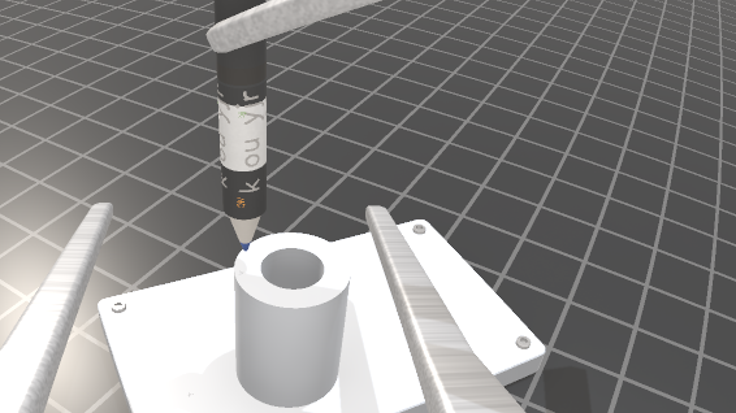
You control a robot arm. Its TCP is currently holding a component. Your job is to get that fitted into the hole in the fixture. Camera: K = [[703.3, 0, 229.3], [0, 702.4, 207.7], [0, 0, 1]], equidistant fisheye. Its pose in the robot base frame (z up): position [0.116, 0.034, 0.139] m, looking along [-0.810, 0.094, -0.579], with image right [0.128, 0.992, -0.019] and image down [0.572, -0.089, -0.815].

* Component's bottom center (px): (245, 249)
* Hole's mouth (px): (292, 268)
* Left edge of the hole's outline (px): (260, 267)
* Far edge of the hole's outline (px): (292, 248)
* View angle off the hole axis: 50 deg
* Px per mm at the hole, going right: 4.6
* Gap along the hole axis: 2.9 mm
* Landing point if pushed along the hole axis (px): (245, 260)
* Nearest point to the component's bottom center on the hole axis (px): (293, 257)
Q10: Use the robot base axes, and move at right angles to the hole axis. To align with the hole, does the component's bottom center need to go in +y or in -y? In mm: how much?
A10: +y, 9.6 mm
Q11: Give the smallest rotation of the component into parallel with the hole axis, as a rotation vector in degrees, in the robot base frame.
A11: [-1, 0, 0]
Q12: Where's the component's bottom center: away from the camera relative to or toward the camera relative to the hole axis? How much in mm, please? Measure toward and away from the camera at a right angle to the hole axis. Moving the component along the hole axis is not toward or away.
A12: Away, 2.3 mm
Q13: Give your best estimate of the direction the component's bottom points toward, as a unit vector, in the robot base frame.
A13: [-0.01, 0.01, -1.00]
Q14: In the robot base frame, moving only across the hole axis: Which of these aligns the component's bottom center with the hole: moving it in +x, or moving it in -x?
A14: +x
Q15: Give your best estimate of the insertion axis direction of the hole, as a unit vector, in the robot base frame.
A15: [0.00, 0.00, -1.00]
